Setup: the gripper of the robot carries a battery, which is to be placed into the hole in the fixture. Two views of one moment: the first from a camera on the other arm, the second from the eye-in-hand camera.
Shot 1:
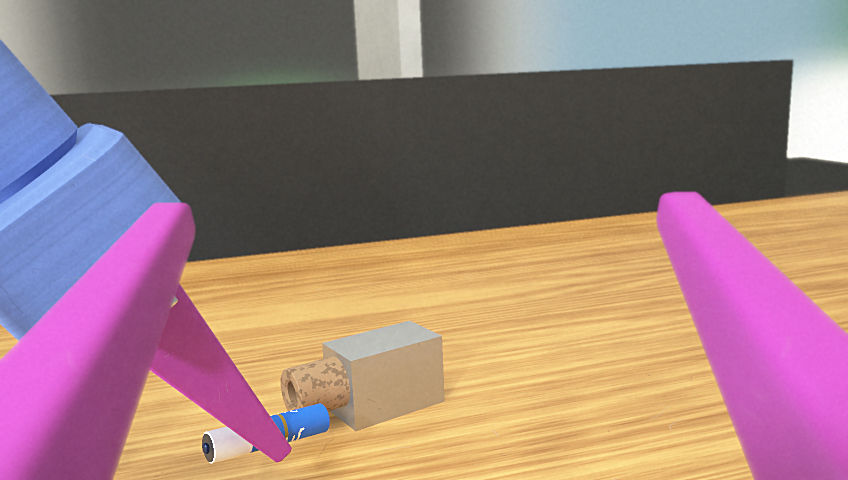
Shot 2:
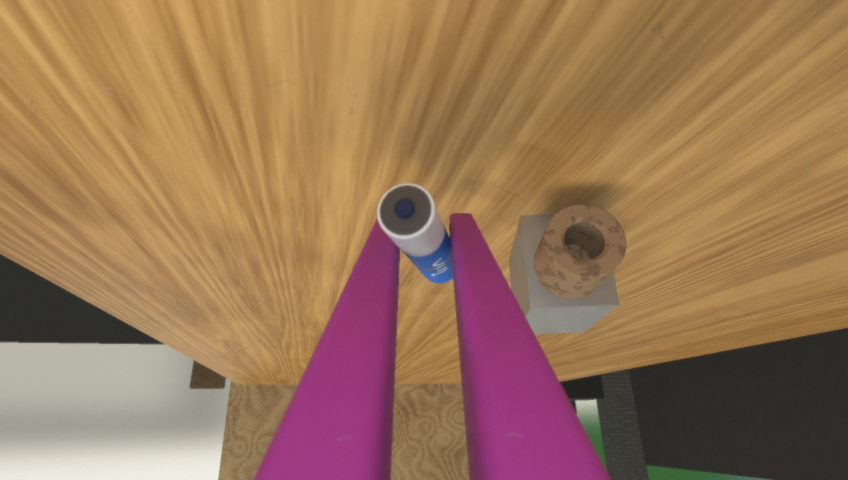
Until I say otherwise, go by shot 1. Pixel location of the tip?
(322, 417)
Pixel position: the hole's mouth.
(290, 394)
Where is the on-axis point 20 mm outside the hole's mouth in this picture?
(244, 408)
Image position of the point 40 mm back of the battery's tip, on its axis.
(219, 444)
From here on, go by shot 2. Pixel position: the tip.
(440, 264)
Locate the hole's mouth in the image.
(585, 239)
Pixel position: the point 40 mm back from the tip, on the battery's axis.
(409, 216)
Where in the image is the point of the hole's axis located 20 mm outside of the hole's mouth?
(605, 208)
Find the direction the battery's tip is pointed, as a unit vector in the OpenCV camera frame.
[0.17, 0.27, 0.95]
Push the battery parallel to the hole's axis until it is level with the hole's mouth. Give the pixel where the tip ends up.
(440, 269)
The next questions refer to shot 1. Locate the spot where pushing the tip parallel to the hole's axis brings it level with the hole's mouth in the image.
(332, 414)
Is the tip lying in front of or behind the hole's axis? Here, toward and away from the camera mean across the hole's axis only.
In front
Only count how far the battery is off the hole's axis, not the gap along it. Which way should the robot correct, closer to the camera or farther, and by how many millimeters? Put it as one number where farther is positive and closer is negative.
+38.8 mm
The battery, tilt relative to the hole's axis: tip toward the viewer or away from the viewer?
Away
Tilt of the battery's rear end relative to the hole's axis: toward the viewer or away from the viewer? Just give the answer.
Toward
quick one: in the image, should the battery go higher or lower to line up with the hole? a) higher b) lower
a
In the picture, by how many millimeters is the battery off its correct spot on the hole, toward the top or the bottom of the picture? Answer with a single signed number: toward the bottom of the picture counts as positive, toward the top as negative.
+11.9 mm
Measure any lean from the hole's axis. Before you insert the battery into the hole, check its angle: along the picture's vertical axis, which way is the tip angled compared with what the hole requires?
Down
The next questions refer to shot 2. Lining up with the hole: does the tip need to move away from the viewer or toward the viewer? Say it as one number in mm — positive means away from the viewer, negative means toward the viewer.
19.7
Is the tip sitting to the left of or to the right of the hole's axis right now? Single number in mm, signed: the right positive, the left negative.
-35.5
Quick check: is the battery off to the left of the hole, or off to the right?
It's off to the left.
